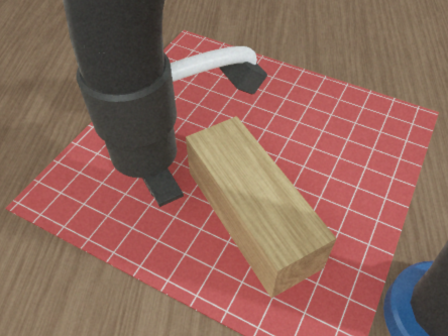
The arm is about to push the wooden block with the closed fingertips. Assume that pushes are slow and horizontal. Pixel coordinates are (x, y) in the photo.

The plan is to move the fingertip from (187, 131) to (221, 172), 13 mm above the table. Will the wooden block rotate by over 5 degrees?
No
